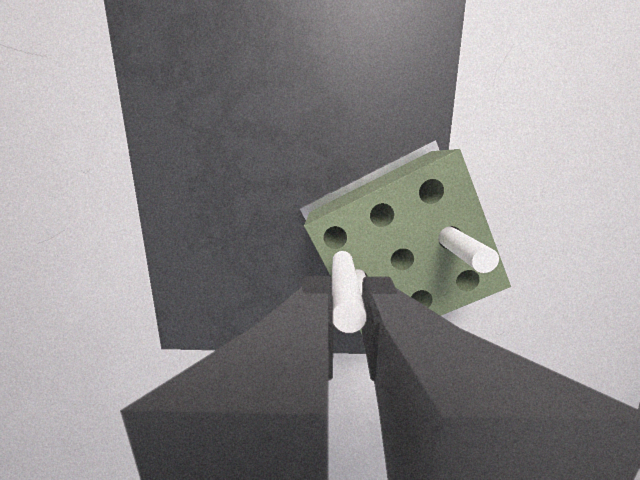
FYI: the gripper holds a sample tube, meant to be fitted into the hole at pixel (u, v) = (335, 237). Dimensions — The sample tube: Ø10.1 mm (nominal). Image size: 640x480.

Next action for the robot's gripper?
Swing the sample tube's rear end 4 degrees farther from the camera, pivoting on its tip. Move the sample tube 2.5 mm left and 11.2 mm closer to the camera. Then push it straight in.
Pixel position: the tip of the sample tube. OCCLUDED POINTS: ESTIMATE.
[342, 260]
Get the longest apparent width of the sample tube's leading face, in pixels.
18
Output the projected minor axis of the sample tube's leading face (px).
17
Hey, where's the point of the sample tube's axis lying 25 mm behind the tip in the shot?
[344, 276]
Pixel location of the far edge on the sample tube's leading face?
[343, 268]
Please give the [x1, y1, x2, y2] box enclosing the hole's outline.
[323, 226, 347, 248]
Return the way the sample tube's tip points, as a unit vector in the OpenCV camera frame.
[0.04, -0.20, 0.98]
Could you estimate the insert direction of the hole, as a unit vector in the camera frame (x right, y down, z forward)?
[0.03, -0.27, 0.96]
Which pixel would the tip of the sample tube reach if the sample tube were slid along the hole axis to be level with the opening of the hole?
[342, 257]
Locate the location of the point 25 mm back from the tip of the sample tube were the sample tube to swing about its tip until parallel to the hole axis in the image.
[344, 279]
